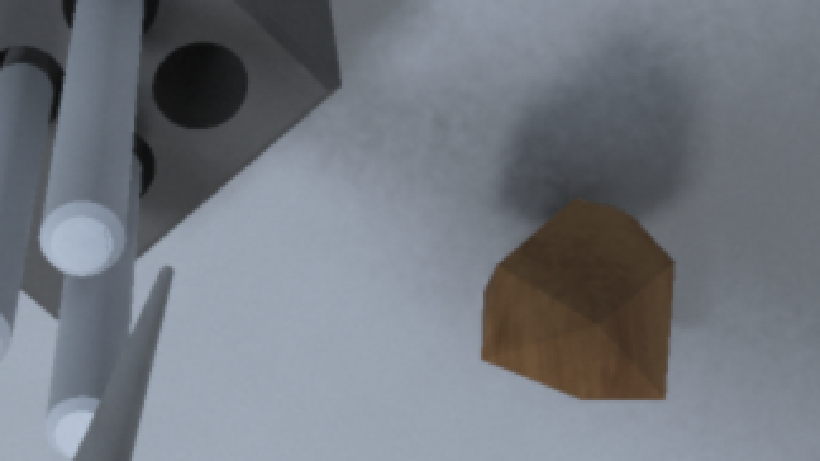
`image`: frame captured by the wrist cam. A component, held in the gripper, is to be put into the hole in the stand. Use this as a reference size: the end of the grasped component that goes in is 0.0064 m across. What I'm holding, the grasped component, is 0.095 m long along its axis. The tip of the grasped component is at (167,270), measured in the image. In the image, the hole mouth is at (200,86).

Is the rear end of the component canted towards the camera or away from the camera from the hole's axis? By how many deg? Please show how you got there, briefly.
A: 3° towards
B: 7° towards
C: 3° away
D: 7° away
Tip at (167,270)
20 mm back along its center line: (122,402)
If it were straight, that would be at (163,383)
The difference has a component of 23.5 px away from the camera
At about 9.1 px/mm, that's 23.5 / 9.1 = 2.6 mm
Its rear end leans asin(2.6 / 20) = 7° that way, so its tip points towards the camera
Answer: D
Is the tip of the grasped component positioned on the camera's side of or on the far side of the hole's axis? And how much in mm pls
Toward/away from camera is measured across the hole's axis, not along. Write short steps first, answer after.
Tip at (167,270), hole at (200,86)
Gap along the axis ≈ 38.7 mm
Pushed straight in, it lands at (173,103)
Its miss has a component of 16.3 px away from the camera
Scale that way ≈ 7.98 px/mm
Offset = 16.3 / 7.98 = 2.0 mm
Answer: 2.0 mm to the far side
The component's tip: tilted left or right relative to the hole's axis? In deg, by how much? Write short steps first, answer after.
Tip at (167,270)
20 mm back along its center line: (122,402)
If it were straight, that would be at (163,383)
The difference has a component of 40.8 px left
At about 11.17 px/mm, that's 40.8 / 11.17 = 3.7 mm
Its rear end leans asin(3.7 / 20) = 11° that way, so its tip points right
Answer: 11° right
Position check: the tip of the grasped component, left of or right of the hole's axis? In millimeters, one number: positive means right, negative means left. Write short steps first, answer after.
Tip at (167,270), hole at (200,86)
Gap along the axis ≈ 38.7 mm
Pushed straight in, it lands at (173,103)
Its miss has a component of 25.9 px left
Scale that way ≈ 8.75 px/mm
Offset = 25.9 / 8.75 = 3.0 mm
Answer: -3.0
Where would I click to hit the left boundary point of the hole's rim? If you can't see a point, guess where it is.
(152,87)
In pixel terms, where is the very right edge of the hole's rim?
(248,85)
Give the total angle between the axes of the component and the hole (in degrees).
13
